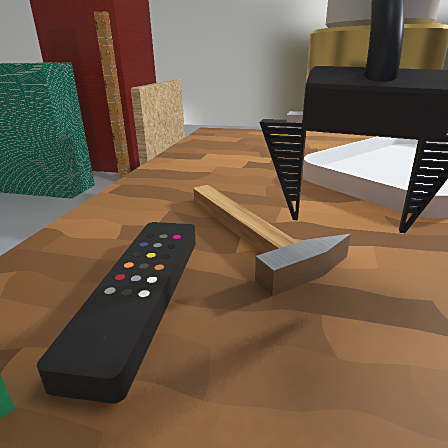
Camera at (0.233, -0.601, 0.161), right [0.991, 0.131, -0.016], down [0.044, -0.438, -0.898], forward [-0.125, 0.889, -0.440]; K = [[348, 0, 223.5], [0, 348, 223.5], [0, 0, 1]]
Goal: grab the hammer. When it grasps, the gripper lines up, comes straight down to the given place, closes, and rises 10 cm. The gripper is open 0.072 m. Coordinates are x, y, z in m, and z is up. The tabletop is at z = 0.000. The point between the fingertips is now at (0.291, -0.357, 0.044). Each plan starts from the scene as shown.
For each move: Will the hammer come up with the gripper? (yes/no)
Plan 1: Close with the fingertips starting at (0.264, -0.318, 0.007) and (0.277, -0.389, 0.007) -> yes
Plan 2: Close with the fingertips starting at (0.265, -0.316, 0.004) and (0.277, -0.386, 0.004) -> yes
